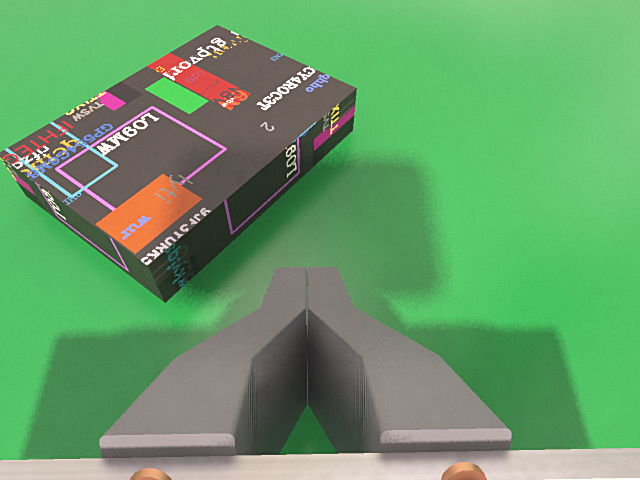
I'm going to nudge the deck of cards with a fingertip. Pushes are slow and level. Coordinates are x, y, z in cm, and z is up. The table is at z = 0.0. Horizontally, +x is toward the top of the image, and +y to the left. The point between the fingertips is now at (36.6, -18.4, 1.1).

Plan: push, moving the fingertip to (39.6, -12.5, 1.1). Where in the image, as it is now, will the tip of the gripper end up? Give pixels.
(105, 218)

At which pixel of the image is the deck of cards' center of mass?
(195, 140)

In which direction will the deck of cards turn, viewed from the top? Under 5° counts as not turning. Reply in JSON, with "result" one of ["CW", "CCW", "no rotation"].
{"result": "CW"}
